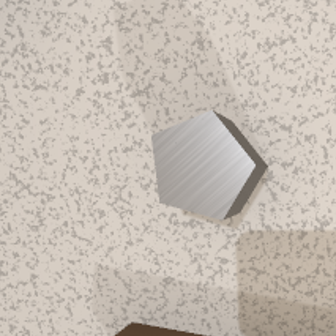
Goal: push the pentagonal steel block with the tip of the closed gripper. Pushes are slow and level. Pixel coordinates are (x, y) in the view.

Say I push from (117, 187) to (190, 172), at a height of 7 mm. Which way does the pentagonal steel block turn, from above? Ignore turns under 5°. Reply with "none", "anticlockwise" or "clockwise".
none
